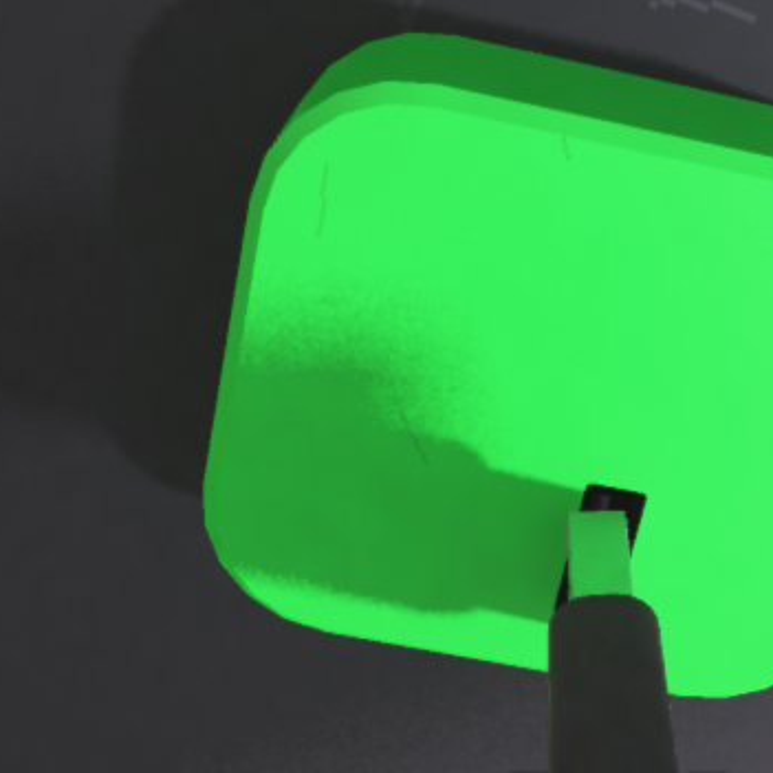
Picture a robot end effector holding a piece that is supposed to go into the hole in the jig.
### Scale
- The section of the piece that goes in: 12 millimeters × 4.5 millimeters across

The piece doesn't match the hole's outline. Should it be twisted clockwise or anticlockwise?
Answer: clockwise

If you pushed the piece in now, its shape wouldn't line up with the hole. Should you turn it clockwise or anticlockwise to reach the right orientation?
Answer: Turn it clockwise.

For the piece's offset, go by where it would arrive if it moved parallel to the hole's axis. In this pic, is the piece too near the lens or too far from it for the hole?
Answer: Too far

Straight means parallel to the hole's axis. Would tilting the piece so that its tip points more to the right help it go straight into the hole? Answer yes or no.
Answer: yes

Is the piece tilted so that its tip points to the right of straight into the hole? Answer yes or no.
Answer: no

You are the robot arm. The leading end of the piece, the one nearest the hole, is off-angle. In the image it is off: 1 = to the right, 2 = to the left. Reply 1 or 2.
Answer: 2
